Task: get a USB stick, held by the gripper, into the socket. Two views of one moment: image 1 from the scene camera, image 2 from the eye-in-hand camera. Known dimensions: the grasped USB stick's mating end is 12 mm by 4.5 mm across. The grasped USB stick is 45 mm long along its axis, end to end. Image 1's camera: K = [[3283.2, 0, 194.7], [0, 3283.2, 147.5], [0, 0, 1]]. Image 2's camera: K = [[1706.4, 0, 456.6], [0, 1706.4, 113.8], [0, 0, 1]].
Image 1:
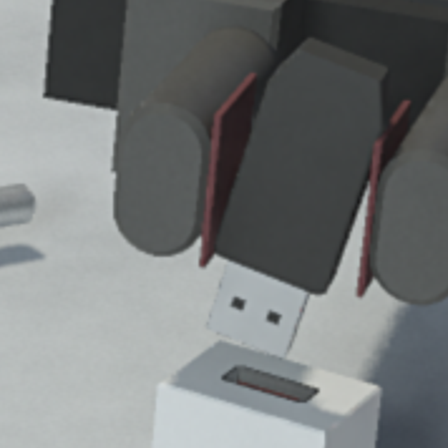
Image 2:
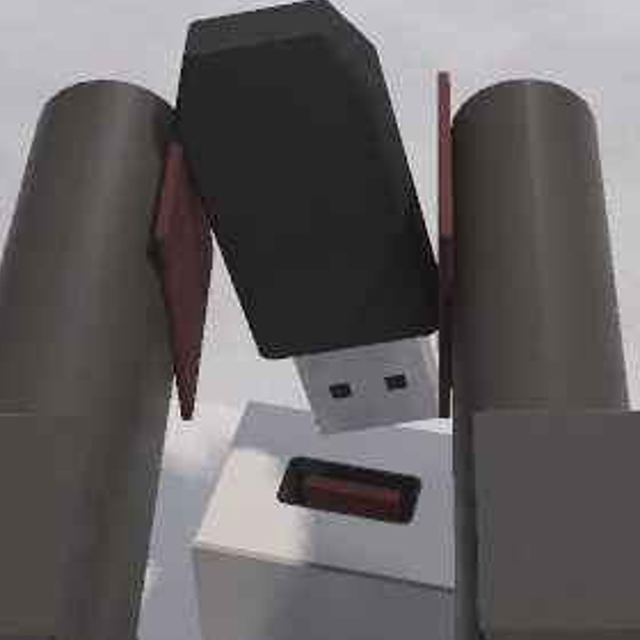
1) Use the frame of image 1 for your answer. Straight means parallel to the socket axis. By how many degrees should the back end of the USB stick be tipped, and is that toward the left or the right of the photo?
12°, toward the left.
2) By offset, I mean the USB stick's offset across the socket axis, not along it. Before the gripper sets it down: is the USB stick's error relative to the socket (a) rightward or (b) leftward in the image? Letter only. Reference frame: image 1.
b
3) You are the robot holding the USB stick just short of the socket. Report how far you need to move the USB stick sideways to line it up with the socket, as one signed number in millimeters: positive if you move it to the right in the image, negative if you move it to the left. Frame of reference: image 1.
+3.8 mm
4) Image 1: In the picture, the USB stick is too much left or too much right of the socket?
Too much left
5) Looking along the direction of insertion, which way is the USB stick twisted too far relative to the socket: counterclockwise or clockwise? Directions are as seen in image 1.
counterclockwise
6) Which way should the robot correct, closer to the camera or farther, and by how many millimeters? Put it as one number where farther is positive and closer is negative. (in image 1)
+2.4 mm
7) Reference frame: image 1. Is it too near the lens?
Yes
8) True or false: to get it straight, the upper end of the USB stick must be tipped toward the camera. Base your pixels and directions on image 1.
False
